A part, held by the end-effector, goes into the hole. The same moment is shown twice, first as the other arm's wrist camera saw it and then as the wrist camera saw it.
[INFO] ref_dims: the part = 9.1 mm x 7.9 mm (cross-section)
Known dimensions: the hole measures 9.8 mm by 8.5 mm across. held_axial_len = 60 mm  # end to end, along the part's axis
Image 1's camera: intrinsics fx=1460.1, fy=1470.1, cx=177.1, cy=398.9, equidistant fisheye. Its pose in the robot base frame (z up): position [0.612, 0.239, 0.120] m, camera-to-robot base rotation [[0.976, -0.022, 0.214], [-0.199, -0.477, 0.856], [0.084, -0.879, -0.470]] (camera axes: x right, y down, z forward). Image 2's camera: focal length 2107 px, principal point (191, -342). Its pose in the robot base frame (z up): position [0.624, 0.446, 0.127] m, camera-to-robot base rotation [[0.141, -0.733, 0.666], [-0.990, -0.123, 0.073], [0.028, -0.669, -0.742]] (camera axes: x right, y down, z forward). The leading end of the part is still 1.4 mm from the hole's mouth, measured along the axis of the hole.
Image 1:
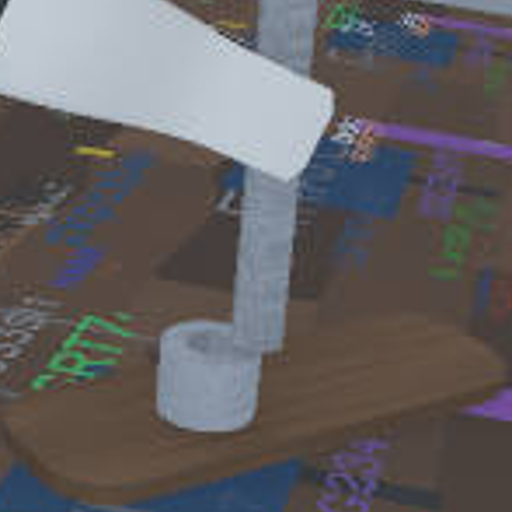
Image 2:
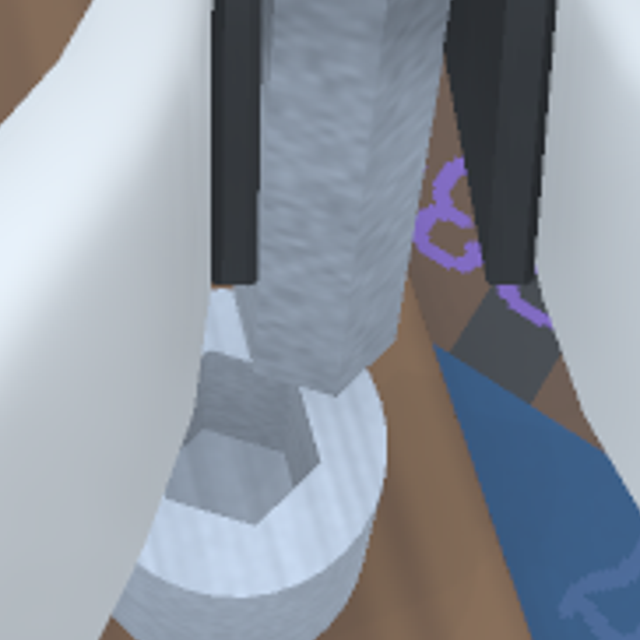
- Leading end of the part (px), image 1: (255, 344)
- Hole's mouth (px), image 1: (211, 343)
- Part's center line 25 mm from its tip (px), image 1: (269, 198)
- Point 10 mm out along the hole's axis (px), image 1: (217, 287)
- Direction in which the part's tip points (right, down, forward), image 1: [-0.07, 0.89, 0.45]
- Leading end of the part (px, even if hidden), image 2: (313, 321)
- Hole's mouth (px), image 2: (232, 435)
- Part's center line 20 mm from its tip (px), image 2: (331, 141)
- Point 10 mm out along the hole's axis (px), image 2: (240, 356)
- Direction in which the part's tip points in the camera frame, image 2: [0.00, 0.66, 0.75]
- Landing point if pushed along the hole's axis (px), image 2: (311, 333)
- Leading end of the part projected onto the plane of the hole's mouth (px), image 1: (254, 352)
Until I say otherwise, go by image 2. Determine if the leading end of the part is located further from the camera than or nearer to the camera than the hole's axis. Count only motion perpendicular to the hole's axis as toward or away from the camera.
Further
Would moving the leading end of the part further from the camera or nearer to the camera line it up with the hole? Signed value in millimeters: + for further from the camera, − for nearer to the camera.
-6.4
